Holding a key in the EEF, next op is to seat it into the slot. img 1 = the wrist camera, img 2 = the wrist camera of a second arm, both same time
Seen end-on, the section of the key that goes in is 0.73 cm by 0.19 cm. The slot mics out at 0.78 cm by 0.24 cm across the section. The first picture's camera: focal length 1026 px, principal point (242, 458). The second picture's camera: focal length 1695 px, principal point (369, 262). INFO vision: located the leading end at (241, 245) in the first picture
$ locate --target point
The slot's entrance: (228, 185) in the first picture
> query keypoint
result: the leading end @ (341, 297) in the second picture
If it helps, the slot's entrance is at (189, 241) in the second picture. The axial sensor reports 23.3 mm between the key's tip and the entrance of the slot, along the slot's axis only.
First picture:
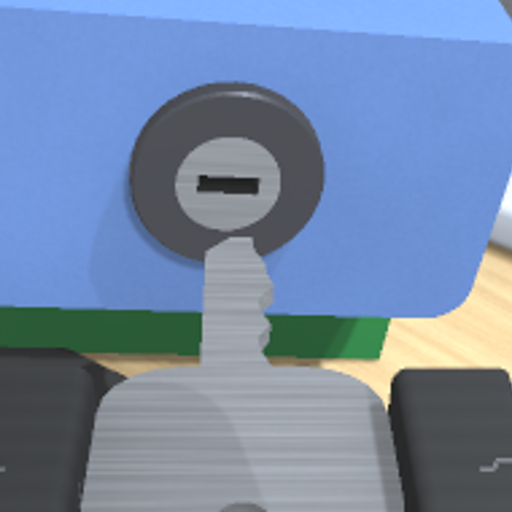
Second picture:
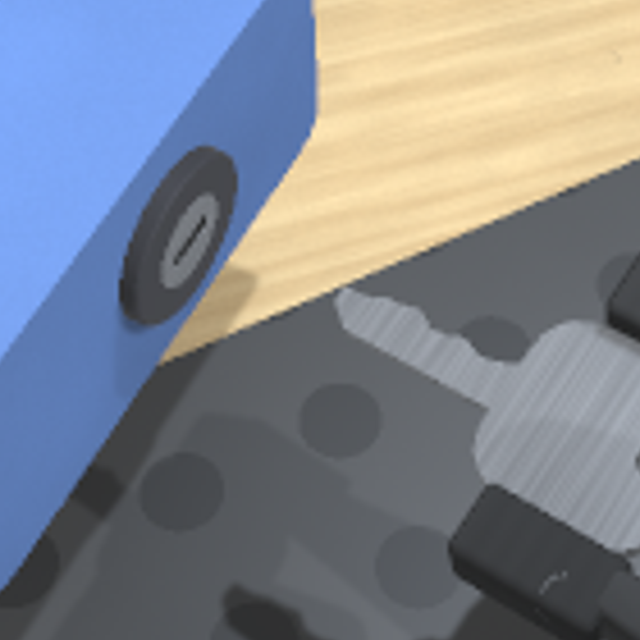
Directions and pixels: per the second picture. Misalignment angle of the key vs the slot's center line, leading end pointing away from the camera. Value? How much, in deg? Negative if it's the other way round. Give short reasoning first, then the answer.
If it were straight, the key would be seen about 75° from end-on
It's seen about 68° from end-on
Its rear end leans 75 - 68 = 7° towards the camera, so its leading end points away from the camera
Final answer: 7

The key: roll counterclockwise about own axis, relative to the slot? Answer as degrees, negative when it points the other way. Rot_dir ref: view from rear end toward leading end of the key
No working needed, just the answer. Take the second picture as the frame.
6

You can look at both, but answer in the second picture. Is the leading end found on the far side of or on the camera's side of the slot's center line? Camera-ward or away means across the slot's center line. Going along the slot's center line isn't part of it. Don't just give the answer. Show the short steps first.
The second picture: leading end at (341, 297), slot at (189, 241)
The first picture: leading end at (241, 245), slot at (228, 185)
Let g be the gap along the axis, d the offset away from the second picture's camera, and s the offset downward in the second picture
s ≈ -1.8 mm
In the second picture it looks 19.4 mm out along the axis: 0.94 g + 0.34 d = 19.4
In the first picture it looks 6.2 mm out along the axis: 0.53 g + 0.83 d + 0.17 s = 6.2
Solving: g = 23.1 mm, d = -6.9 mm
Final answer: camera's side

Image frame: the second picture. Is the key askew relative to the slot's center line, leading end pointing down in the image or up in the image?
up
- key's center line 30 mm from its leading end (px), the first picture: (242, 424)
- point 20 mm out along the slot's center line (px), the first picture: (244, 281)
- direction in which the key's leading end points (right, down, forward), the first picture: [0.00, -0.65, 0.76]
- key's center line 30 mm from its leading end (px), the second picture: (553, 412)
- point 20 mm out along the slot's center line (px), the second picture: (325, 305)
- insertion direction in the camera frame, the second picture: [-0.88, -0.41, 0.25]
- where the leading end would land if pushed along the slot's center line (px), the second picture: (178, 220)
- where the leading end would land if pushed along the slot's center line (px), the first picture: (222, 132)

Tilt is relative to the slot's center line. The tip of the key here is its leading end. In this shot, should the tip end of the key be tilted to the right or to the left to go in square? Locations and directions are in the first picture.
It should be tilted to the left.

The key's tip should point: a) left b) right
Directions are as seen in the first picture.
a
